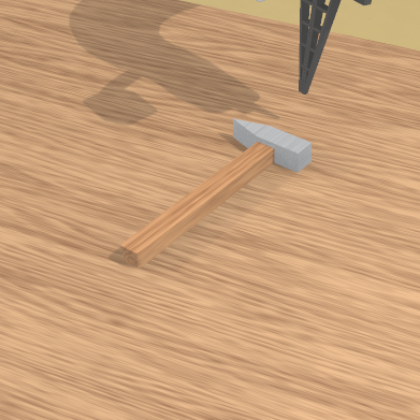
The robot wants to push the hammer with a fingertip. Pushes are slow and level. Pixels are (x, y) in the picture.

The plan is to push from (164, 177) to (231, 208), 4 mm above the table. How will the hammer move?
It slides, and turns counterclockwise by about 25° (seen from above).
